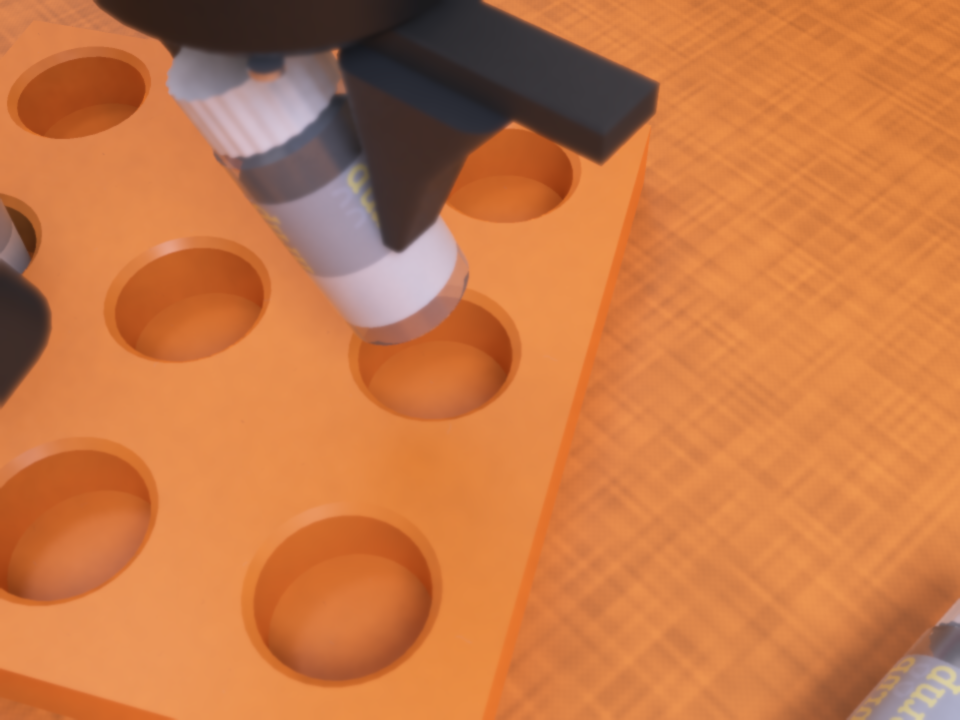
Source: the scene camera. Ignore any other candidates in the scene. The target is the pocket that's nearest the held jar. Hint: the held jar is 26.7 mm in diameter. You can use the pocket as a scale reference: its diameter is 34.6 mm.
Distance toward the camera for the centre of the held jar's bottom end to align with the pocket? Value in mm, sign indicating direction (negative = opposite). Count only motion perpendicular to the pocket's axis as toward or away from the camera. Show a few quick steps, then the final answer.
Lower end at (411, 297), pocket at (434, 349)
Gap along the axis ≈ 27.4 mm
Pushed straight in, it lands at (420, 378)
Its miss has a component of 27.7 px toward the camera
Scale that way ≈ 3.63 px/mm
Offset = 27.7 / 3.63 = 7.6 mm
=> -7.6

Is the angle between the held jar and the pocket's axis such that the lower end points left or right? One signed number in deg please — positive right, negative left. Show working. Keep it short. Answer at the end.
Lower end at (411, 297)
50 mm back along its center line: (278, 109)
If it were straight, that would be at (390, 98)
The difference has a component of 114.7 px left
At about 6.08 px/mm, that's 114.7 / 6.08 = 18.9 mm
Its upper end leans asin(18.9 / 50) = 22° that way, so its lower end points right
=> 22

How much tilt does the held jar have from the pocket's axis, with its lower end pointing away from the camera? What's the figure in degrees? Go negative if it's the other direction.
-5

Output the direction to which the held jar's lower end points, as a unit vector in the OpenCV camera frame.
[0.40, 0.59, 0.70]

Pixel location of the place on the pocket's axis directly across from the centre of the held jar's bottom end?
(427, 267)
